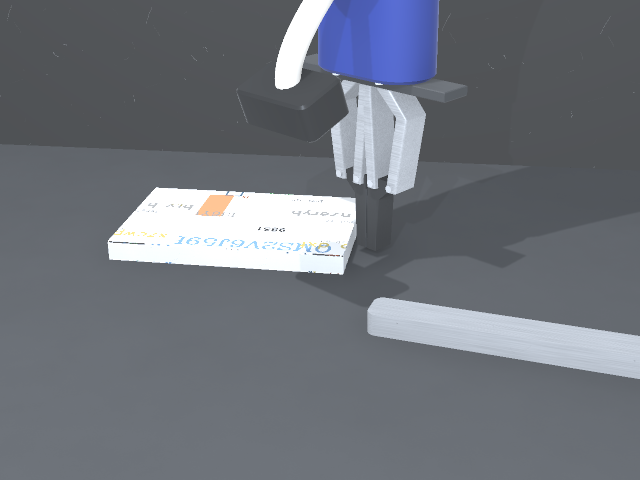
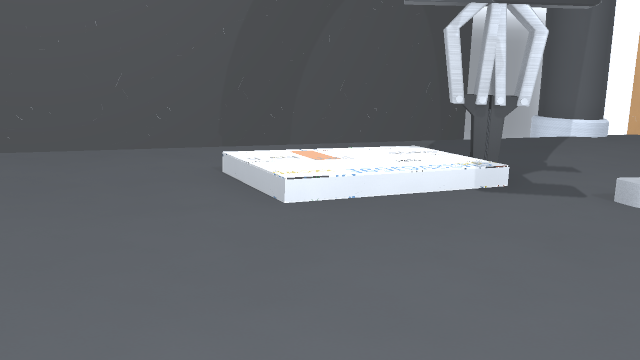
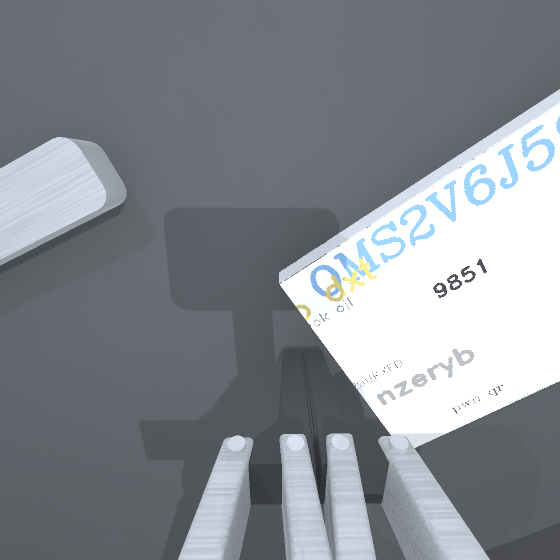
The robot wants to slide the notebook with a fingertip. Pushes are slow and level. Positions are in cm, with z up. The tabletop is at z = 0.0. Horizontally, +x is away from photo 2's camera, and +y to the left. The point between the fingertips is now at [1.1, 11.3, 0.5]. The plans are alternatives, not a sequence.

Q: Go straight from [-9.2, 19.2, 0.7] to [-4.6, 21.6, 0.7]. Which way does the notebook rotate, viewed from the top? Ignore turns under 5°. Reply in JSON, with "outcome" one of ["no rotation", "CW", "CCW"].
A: {"outcome": "CW"}

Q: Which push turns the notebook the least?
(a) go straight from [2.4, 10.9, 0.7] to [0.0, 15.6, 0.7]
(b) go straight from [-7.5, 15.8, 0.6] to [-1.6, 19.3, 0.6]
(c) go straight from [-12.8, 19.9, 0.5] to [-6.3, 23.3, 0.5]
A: (a)

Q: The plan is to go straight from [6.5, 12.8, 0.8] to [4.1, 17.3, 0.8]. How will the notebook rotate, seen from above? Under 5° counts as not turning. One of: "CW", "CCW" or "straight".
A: CCW

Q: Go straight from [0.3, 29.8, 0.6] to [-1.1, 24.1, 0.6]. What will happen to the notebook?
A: It slides, and turns counterclockwise by about 15° (seen from above).

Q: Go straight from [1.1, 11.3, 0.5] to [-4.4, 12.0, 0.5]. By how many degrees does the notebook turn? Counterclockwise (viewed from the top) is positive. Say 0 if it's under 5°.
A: -20
